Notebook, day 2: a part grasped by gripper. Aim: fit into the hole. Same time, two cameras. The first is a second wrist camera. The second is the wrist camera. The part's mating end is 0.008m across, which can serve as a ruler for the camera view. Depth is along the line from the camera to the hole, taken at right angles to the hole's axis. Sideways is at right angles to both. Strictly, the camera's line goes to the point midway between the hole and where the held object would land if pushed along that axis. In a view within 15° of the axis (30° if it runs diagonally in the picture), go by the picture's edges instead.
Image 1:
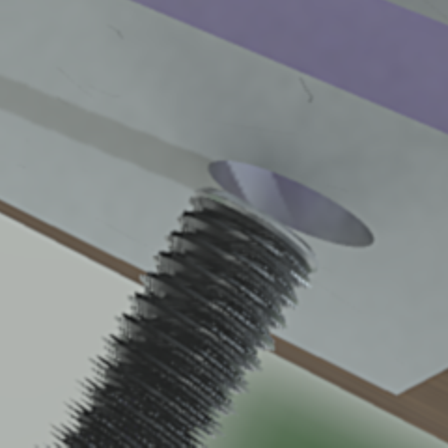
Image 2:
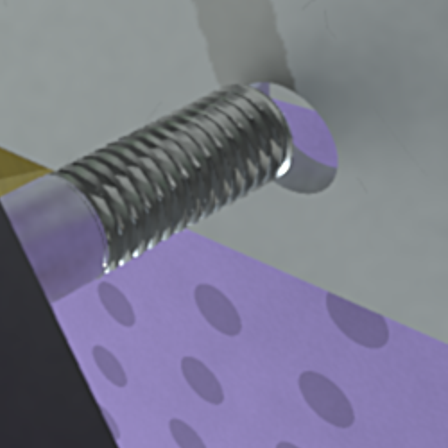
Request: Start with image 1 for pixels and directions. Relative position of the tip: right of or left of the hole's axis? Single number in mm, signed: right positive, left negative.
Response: -1.0
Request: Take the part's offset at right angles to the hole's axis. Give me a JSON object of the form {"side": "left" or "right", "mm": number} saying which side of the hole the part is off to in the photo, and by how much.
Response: {"side": "left", "mm": 1.0}
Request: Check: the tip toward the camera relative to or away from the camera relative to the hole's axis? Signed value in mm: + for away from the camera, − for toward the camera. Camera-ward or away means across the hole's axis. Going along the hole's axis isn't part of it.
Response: 1.4
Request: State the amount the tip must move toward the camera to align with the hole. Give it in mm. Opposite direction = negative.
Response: 1.4
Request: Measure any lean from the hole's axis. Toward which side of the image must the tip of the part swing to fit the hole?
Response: Left
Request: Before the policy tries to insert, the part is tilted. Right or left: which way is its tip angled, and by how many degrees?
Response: Right, 7 degrees
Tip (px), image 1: (257, 226)
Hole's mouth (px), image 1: (288, 204)
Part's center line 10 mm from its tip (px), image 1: (161, 387)
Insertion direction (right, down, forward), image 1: [0.46, -0.83, 0.33]
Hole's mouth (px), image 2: (283, 138)
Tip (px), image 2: (253, 130)
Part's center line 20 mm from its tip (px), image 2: (47, 238)
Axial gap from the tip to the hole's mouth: 1.5 mm
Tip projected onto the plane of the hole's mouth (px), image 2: (266, 121)
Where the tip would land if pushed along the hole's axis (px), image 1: (268, 202)
